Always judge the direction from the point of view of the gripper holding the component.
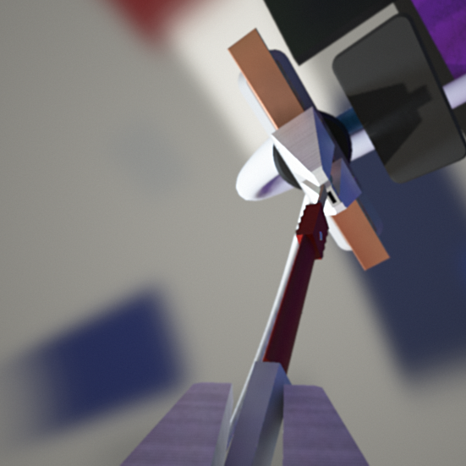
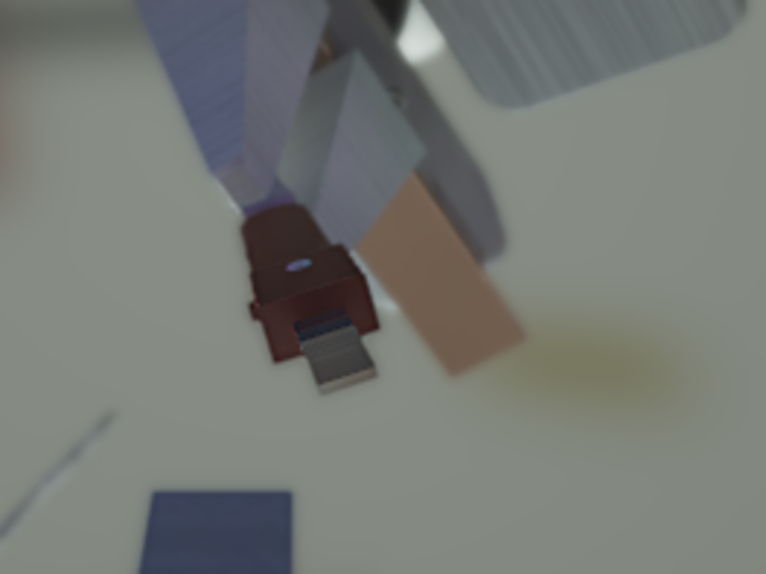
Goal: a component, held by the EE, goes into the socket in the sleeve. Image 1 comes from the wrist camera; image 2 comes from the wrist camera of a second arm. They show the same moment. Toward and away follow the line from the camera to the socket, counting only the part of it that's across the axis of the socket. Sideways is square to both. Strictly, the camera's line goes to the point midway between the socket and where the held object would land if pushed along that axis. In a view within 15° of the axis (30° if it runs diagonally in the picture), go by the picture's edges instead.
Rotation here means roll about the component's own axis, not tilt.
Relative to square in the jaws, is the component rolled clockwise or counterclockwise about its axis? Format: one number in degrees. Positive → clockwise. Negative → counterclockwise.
-19
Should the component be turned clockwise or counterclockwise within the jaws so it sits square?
Clockwise
